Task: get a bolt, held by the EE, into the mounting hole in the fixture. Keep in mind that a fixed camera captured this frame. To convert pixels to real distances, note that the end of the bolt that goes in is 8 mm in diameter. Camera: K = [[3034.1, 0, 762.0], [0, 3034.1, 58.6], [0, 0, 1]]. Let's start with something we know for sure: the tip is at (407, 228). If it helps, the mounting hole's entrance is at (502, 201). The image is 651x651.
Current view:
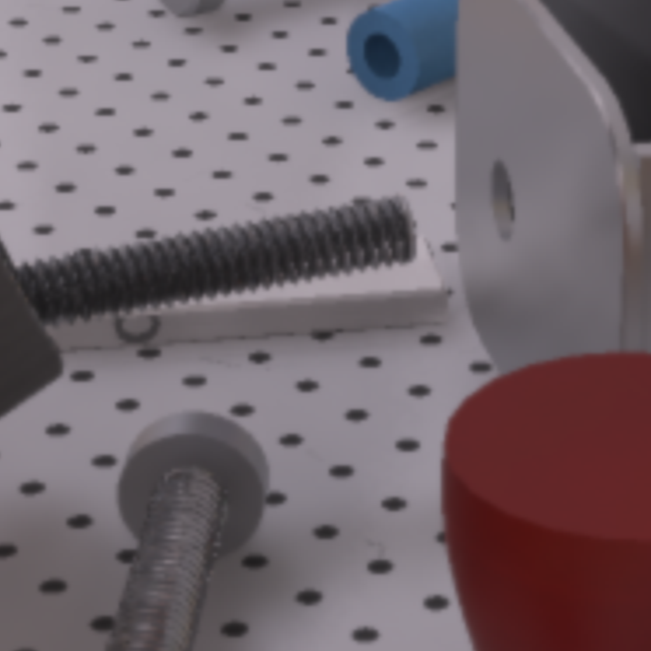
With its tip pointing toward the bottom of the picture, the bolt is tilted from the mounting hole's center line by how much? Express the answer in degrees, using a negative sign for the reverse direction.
-4

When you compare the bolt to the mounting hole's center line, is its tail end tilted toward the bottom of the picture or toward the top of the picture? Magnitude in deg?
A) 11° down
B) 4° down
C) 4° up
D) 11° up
B

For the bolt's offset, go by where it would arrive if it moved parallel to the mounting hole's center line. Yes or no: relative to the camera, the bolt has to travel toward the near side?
No

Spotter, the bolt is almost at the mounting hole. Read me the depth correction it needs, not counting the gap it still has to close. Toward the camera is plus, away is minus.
-4.1 mm
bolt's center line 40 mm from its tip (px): (40, 294)
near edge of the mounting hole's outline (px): (513, 199)
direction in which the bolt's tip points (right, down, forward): [0.93, -0.16, 0.34]
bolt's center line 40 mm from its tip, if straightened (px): (37, 267)
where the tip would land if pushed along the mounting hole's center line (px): (513, 217)
